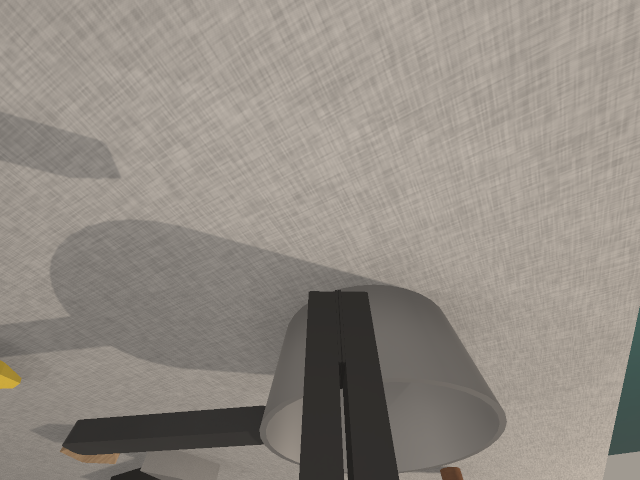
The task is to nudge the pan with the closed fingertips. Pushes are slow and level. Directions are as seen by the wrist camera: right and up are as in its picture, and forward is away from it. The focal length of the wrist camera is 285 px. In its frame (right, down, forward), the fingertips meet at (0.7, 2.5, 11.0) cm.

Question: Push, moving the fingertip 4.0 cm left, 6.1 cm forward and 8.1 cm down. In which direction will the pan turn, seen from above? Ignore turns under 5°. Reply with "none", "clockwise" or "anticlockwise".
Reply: anticlockwise

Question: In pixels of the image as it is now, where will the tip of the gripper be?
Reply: (265, 416)

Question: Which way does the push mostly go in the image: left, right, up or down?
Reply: down
